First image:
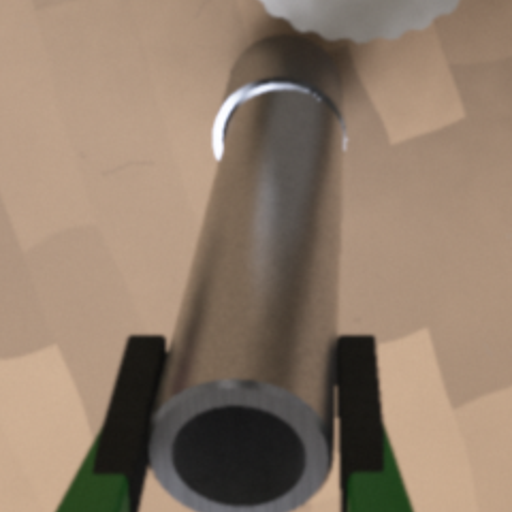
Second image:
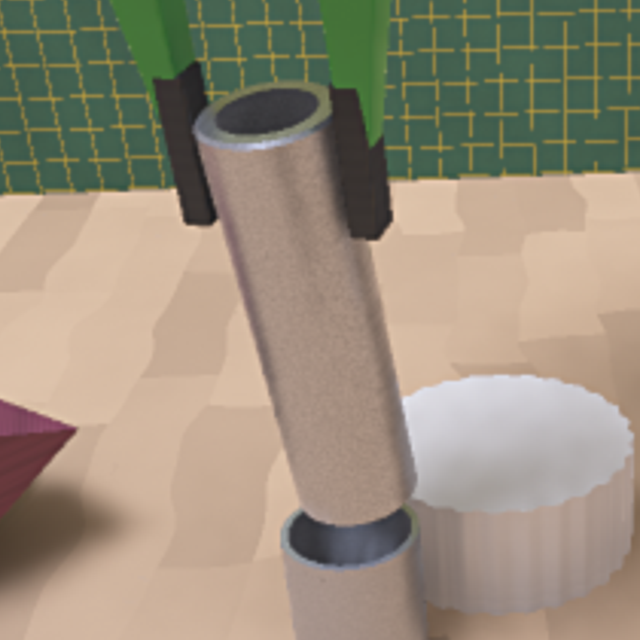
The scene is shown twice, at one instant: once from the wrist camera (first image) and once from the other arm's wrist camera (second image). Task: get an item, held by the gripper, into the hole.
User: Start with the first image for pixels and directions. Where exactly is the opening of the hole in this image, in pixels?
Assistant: (280, 139)
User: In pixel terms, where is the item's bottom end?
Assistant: (285, 140)
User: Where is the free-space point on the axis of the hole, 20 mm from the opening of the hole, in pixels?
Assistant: (276, 179)
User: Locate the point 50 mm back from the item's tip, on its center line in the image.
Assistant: (260, 309)
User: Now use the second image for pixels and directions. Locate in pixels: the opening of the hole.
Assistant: (349, 529)
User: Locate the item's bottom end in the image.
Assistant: (357, 484)
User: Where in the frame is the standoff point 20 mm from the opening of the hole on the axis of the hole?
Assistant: (339, 442)
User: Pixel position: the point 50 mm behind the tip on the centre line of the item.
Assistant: (303, 261)
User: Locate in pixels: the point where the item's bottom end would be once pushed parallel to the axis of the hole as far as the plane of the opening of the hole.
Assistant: (361, 521)
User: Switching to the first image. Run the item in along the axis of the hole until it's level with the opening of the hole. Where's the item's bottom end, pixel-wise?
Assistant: (286, 125)
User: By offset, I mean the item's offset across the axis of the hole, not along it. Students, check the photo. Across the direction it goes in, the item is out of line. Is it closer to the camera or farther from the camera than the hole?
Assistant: Closer
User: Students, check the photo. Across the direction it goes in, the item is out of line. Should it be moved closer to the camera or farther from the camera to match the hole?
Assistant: Farther
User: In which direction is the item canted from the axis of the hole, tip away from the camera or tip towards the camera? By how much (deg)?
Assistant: Towards, 9°
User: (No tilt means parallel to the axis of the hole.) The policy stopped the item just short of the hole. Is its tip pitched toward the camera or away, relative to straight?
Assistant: Its tip is pitched toward the camera.
